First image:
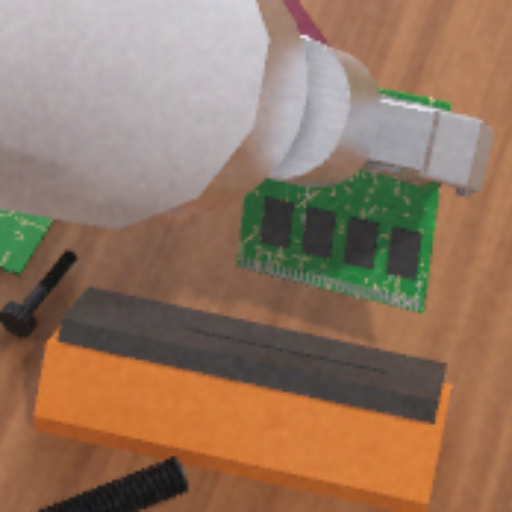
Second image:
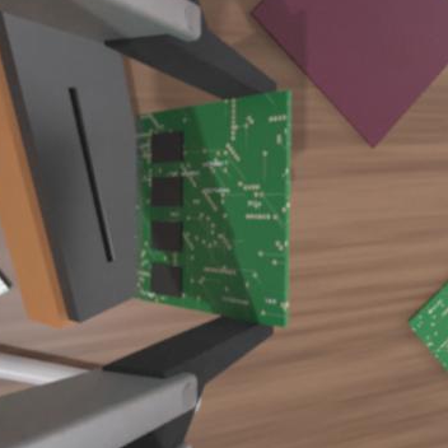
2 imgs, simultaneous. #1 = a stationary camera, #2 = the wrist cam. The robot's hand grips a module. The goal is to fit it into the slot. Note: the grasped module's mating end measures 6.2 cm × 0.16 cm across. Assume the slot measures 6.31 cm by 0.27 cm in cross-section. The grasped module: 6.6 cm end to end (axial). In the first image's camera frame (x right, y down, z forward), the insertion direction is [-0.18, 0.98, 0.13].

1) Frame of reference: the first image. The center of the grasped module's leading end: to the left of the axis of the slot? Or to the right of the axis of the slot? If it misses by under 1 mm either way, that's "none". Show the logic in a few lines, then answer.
Leading end at [328, 289], slot at [286, 350]
Gap along the axis ≈ 21.8 mm
Pushed straight in, it lands at [315, 356]
Its miss has a component of 29.9 px right
Scale that way ≈ 3.25 px/mm
Offset = 29.9 / 3.25 = 9.2 mm
Answer: Right
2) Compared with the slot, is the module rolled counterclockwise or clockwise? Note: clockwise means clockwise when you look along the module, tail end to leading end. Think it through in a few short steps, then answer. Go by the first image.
Across its leading end, its midline runs from [240, 267] to [419, 312]
Matched to the slot, that would run from [232, 274] to [425, 304]
So it's rolled about 15° clockwise
Answer: Clockwise
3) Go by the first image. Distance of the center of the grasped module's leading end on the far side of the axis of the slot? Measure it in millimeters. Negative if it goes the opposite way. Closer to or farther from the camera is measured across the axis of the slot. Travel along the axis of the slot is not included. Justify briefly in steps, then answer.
The first image: leading end at [328, 289], slot at [286, 350]
The second image: leading end at [137, 207], slot at [92, 179]
Let g be the gap along the axis, d the offset away from the first image's camera, and s the offset to the right in the first image
s ≈ 9.2 mm
In the first image it looks 20.6 mm out along the axis: 0.95 g + 0.31 d = 20.6
In the second image it looks 13.5 mm out along the axis: 0.53 g + 0.81 d + 0.26 s = 13.5
Solving: g = 21.9 mm, d = -0.6 mm
Answer: -0.6
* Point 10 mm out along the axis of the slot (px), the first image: [292, 319]
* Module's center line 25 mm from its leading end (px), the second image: [185, 207]
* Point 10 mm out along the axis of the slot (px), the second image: [110, 179]
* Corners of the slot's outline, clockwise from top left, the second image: [68, 87], [76, 87], [114, 260], [107, 262]
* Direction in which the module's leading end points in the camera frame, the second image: [-0.83, -0.02, 0.55]
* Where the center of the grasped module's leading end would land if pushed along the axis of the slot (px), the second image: [98, 204]
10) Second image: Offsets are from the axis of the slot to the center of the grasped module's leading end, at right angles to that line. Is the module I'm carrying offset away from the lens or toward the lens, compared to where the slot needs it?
It's offset away from the lens.
